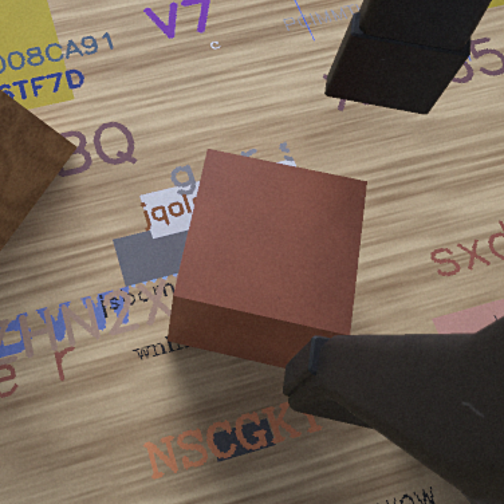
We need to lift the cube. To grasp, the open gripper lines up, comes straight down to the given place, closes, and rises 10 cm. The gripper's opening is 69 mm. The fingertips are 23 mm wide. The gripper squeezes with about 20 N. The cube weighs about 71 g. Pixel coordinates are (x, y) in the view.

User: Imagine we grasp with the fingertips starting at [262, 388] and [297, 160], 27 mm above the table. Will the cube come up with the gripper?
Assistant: Yes.
